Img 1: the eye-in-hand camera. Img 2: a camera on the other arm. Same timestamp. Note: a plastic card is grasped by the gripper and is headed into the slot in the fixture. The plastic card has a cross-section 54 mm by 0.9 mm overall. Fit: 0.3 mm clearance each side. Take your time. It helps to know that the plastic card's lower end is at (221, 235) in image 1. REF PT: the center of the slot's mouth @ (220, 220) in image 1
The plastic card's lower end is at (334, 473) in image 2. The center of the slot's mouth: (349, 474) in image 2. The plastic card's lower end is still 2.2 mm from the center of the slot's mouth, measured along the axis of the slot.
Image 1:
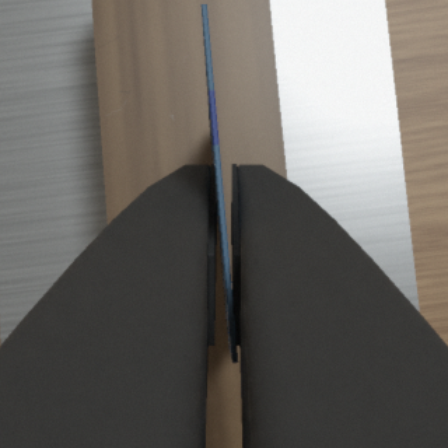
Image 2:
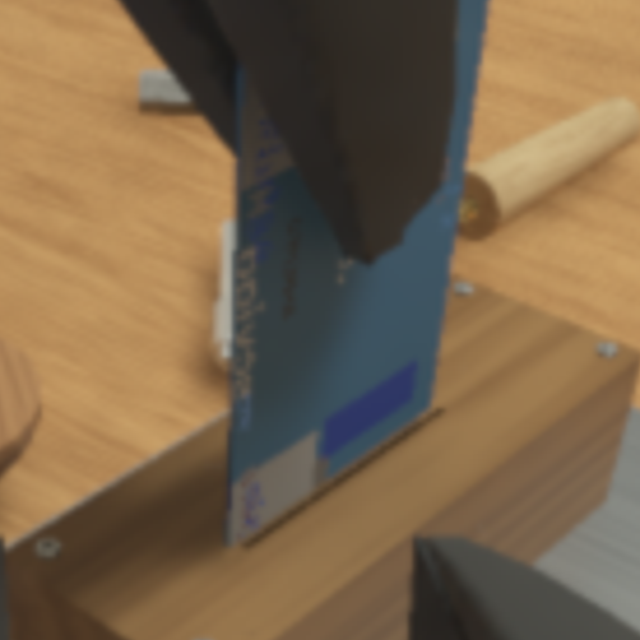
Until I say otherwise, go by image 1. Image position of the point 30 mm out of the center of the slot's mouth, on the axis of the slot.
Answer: (220, 204)
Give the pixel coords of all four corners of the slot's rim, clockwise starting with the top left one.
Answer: (208, 115), (214, 114), (233, 329), (227, 329)
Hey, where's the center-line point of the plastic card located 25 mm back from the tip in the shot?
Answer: (220, 224)
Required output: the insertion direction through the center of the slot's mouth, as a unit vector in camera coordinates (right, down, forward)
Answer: [0.00, 0.13, 0.99]
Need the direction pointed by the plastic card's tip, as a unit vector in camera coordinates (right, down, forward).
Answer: [0.00, 0.13, 0.99]
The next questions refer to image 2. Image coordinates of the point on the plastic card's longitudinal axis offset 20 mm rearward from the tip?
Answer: (344, 372)
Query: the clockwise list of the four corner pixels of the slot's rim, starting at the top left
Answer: (244, 544), (435, 409), (442, 412), (250, 547)
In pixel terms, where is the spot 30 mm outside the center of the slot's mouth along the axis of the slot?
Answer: (364, 320)
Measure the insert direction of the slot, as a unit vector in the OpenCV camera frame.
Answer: [-0.01, 0.74, 0.67]
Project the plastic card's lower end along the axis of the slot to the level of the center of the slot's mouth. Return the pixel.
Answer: (333, 484)
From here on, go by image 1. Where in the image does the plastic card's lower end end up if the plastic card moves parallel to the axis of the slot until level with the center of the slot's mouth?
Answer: (221, 236)
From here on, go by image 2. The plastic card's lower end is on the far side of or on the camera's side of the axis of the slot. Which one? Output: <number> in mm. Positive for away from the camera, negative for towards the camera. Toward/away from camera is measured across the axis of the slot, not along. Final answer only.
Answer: -3
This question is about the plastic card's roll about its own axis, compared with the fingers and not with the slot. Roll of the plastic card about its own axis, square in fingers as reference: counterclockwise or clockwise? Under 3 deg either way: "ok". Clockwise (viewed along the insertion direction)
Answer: counterclockwise
